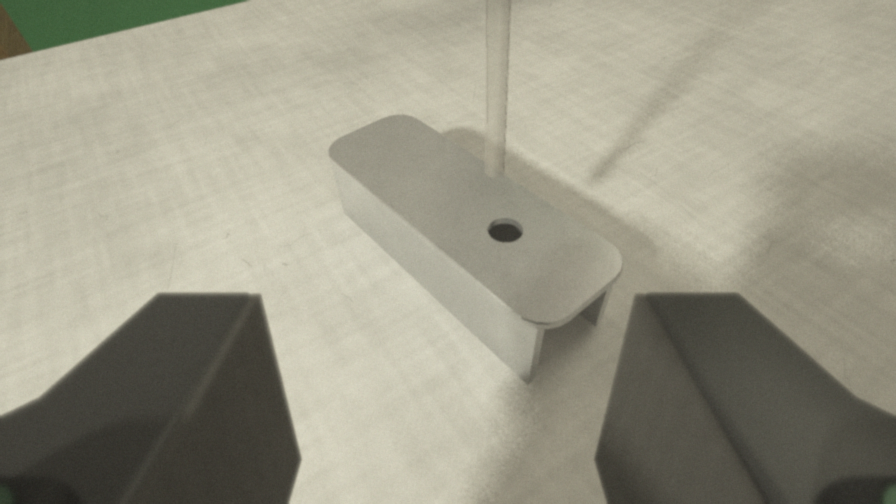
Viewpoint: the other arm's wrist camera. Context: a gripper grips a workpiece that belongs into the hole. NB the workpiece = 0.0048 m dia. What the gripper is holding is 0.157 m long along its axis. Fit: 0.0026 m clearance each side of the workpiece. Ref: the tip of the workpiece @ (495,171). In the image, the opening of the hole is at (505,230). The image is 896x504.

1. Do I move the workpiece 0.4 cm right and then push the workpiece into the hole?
Yes. It's already straight, so go ahead.
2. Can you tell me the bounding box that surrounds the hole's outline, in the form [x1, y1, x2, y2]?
[487, 218, 523, 242]
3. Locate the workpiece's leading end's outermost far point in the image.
(495,165)
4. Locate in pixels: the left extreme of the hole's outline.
(487,229)
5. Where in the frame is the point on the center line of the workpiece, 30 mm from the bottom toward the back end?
(497,54)
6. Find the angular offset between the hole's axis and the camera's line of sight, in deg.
46.0 degrees
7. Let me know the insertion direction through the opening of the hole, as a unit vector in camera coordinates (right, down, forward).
[0.03, 0.69, 0.73]
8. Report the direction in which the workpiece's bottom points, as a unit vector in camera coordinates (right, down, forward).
[0.05, 0.68, 0.73]
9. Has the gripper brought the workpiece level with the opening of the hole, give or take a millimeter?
no
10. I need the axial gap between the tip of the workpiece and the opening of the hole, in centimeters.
2.1 cm
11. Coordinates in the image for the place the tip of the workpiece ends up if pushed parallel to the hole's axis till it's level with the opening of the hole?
(492,232)
